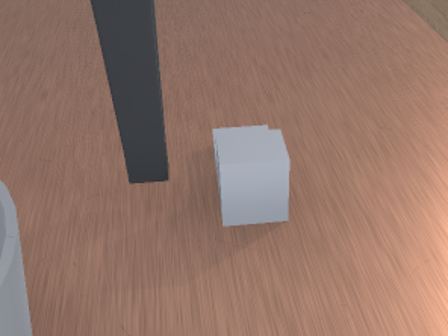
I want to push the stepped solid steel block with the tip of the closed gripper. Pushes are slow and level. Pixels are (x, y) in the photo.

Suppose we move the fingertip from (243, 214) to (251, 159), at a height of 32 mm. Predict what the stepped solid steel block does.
It slides along with almost no turn.
